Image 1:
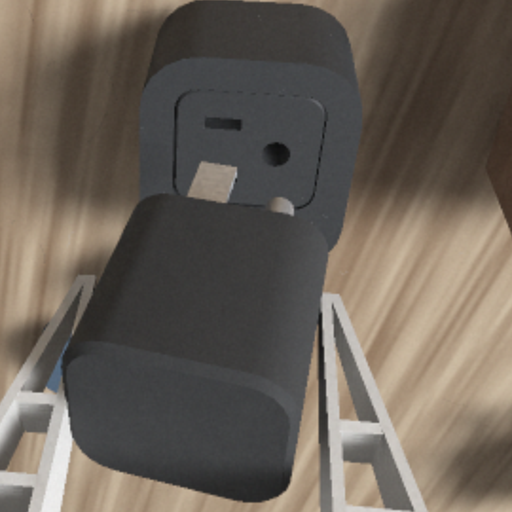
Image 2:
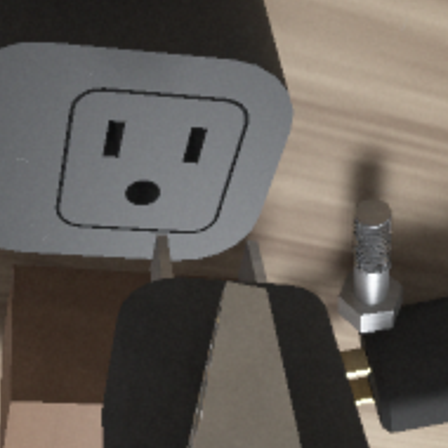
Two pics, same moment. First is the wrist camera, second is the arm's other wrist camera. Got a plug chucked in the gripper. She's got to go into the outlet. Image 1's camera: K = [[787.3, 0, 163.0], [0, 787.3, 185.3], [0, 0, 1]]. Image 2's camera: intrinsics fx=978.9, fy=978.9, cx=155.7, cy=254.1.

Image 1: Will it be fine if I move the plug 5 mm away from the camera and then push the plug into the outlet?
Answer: Not yet. Swing the plug's back end 9.5 deg right, pivoting on its leading end. Then make that move, and slide it straight in.
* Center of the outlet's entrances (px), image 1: x=246, y=152
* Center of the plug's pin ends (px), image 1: x=246, y=200
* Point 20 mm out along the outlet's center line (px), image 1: x=244, y=212
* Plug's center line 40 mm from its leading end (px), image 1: x=191, y=378
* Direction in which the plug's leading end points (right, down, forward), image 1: [0.27, -0.59, 0.76]
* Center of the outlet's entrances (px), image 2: x=148, y=166
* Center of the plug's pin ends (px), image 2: x=196, y=281
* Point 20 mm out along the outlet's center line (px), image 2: x=159, y=262
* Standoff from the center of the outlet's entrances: 23 mm
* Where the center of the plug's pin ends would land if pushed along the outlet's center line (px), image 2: x=180, y=169
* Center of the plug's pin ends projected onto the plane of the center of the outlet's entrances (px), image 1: x=249, y=130
